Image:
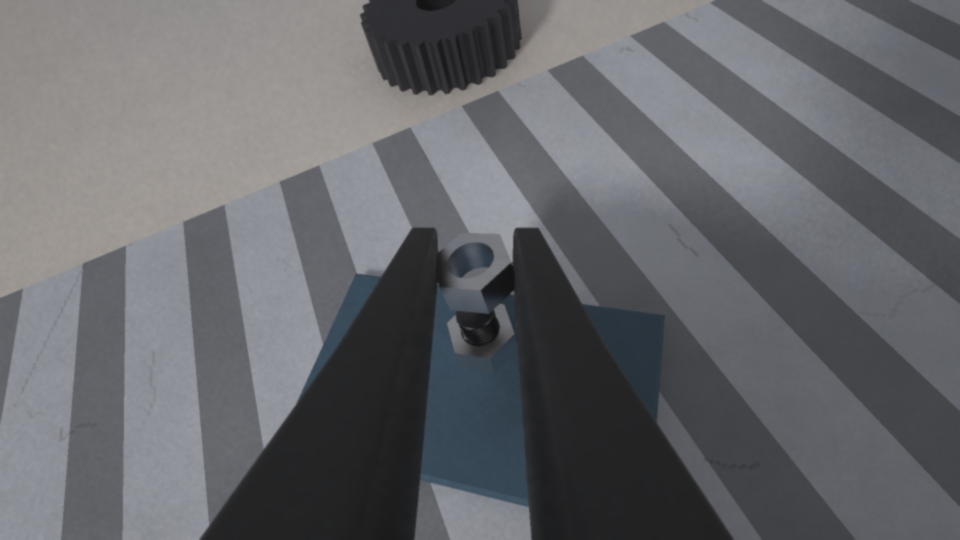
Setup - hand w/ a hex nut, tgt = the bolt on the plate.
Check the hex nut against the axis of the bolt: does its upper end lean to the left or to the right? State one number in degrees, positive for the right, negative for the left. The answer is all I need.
-2.3
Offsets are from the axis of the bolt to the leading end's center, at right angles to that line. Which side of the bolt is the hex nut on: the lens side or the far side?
the lens side
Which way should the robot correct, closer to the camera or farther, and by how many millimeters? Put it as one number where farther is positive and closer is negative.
+0.8 mm
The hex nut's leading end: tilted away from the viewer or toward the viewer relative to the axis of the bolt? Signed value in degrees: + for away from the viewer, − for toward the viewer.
-8.0
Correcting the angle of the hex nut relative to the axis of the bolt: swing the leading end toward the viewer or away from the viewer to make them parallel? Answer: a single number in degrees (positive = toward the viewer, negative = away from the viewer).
-8.0
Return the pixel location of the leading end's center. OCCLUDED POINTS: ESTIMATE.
(479, 284)
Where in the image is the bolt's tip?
(474, 311)
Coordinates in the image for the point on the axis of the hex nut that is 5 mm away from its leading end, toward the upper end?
(473, 266)
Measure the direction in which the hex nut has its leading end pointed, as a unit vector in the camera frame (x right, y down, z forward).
[0.24, 0.65, 0.72]
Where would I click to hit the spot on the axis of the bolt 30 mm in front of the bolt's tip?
(439, 213)
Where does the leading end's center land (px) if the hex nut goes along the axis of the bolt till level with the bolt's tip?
(487, 311)
